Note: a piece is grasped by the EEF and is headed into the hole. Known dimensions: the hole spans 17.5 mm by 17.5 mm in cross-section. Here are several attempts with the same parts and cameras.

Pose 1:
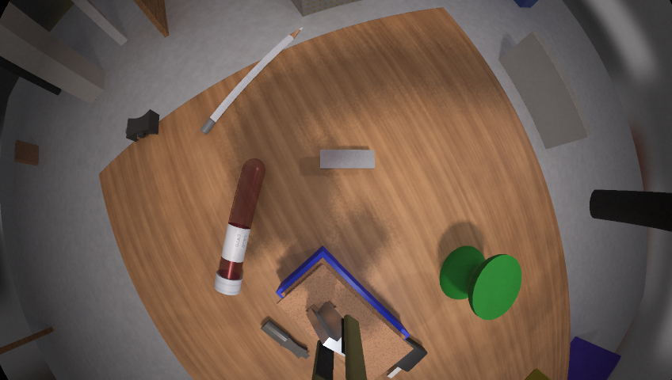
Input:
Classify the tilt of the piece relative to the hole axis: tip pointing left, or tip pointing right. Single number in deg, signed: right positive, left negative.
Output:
-14
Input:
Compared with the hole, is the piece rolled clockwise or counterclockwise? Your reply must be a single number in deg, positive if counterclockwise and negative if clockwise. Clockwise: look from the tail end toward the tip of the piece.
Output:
7
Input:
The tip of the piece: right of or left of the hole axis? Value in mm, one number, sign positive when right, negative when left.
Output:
-1.3
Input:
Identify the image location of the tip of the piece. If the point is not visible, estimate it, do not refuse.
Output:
(321, 311)
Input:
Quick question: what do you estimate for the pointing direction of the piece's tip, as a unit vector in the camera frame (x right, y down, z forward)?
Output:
[-0.31, 0.12, 0.94]

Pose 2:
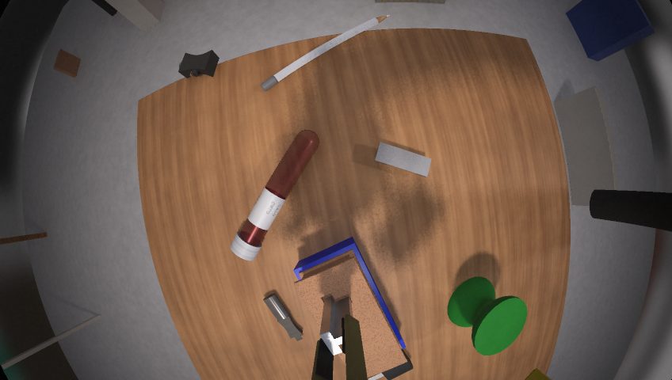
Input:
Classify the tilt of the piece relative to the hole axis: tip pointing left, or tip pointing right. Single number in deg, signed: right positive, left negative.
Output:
0
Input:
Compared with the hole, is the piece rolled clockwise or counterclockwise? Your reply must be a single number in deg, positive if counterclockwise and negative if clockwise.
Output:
0
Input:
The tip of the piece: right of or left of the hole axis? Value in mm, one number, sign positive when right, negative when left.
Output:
0.9
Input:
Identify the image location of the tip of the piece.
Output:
(339, 303)
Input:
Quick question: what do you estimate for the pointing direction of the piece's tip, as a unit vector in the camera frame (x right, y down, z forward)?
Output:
[-0.01, 0.00, 1.00]
